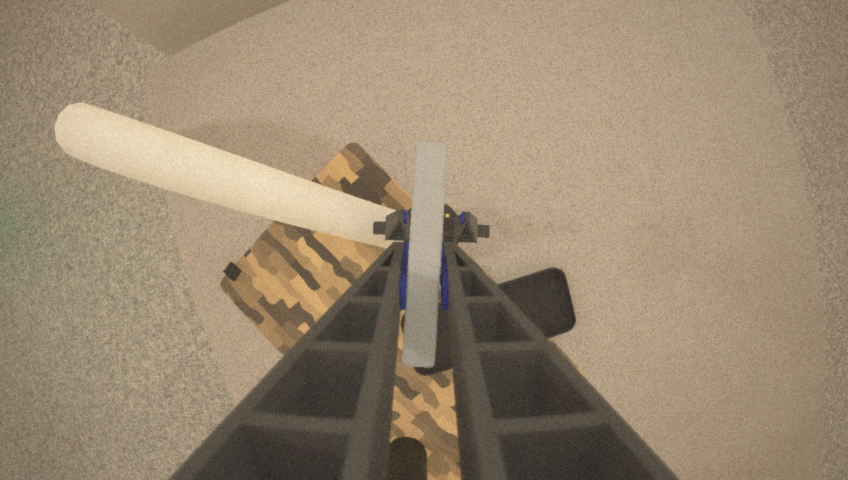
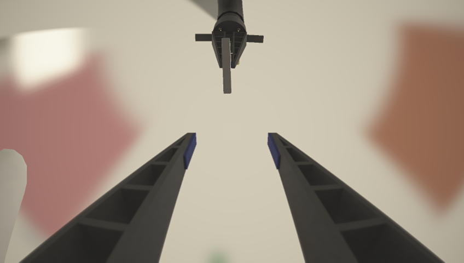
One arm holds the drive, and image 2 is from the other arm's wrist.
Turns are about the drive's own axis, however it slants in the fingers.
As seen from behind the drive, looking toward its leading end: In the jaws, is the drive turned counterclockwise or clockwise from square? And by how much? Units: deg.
3.5° clockwise
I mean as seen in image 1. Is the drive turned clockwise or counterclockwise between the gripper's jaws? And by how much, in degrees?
3.5° clockwise
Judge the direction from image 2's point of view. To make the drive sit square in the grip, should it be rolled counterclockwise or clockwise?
clockwise
